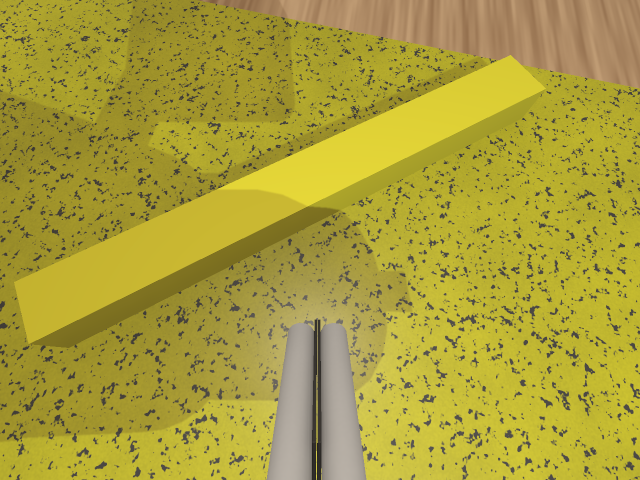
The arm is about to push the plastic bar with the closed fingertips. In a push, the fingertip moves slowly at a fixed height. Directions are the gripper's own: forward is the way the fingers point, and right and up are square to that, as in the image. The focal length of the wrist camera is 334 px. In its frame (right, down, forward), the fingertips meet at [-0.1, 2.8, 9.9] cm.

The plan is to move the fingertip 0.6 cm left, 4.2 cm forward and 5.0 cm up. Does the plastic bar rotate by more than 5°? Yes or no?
Yes

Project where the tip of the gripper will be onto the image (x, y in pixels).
[302, 150]
